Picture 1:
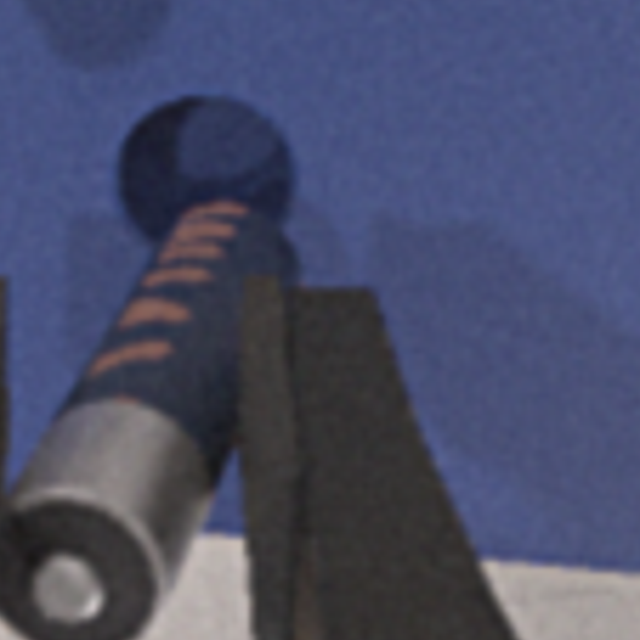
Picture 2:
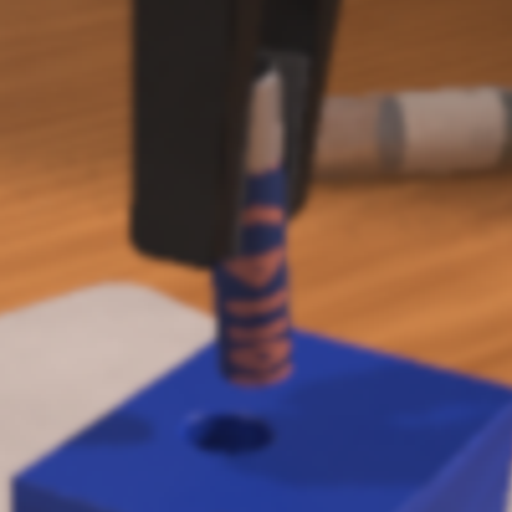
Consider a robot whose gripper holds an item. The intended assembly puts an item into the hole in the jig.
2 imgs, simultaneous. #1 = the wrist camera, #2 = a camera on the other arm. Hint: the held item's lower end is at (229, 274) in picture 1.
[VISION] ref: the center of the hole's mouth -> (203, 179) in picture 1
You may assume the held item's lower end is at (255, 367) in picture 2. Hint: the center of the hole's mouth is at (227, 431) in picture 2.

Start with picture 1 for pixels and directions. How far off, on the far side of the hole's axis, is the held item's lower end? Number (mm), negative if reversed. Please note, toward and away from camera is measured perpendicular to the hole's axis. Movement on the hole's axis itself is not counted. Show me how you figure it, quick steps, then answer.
Picture 1: leading end at (229, 274), hole at (203, 179)
Picture 2: leading end at (255, 367), hole at (227, 431)
Let g be the gap along the axis, d the offset away from picture 1's camera, and s the offset to the right in picture 1
s ≈ 2.2 mm
In picture 1 it looks 6.4 mm out along the axis: 0.4 g + 0.92 d - 0.01 s = 6.4
In picture 2 it looks 9.2 mm out along the axis: 0.89 g - 0.2 d + 0.41 s = 9.2
Solving: g = 9.9 mm, d = 2.7 mm
So: 2.7
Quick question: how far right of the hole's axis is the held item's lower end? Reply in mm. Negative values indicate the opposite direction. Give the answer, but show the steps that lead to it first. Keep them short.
Leading end at (229, 274), hole at (203, 179)
Gap along the axis ≈ 9.9 mm
Pushed straight in, it lands at (231, 215)
Its miss has a component of 29.9 px right
Scale that way ≈ 13.86 px/mm
Offset = 29.9 / 13.86 = 2.2 mm
So: 2.2
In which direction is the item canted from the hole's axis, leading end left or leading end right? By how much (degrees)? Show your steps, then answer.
Leading end at (229, 274)
30 mm back along its center line: (130, 464)
If it were straight, that would be at (220, 496)
The difference has a component of 91.3 px left
At about 17.28 px/mm, that's 91.3 / 17.28 = 5.3 mm
Its tail end leans asin(5.3 / 30) = 10° that way, so its leading end points right
So: right, 10°
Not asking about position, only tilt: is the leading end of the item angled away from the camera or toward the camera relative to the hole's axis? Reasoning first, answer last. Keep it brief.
Leading end at (229, 274)
30 mm back along its center line: (130, 464)
If it were straight, that would be at (220, 496)
The difference has a component of 22.1 px toward the camera
At about 14.78 px/mm, that's 22.1 / 14.78 = 1.5 mm
Its tail end leans asin(1.5 / 30) = 3° that way, so its leading end points away from the camera
So: away
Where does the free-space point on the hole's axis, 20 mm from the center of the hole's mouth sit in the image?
(195, 301)
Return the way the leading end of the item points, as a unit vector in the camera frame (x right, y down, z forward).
[0.22, -0.40, 0.89]
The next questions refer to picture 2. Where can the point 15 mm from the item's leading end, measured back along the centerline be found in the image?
(249, 274)
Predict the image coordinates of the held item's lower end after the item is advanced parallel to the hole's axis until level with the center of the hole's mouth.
(251, 430)
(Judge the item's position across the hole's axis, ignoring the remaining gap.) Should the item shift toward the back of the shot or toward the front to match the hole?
Toward the front
